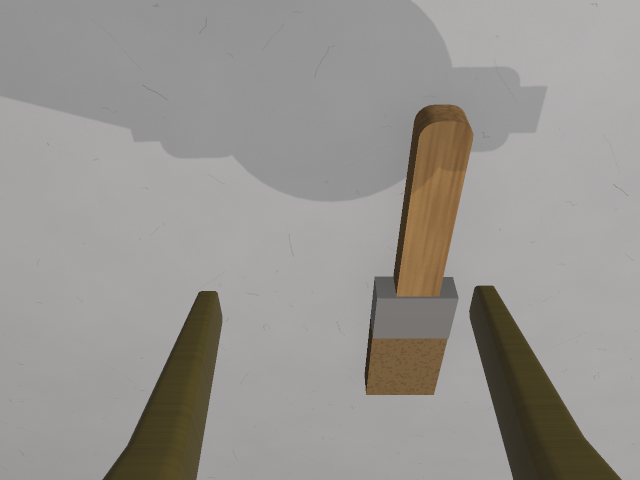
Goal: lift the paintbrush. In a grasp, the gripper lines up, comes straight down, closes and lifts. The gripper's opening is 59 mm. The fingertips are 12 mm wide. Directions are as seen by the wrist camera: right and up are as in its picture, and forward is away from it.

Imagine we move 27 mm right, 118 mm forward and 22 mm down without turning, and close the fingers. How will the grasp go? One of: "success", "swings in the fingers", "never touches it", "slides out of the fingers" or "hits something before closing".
success
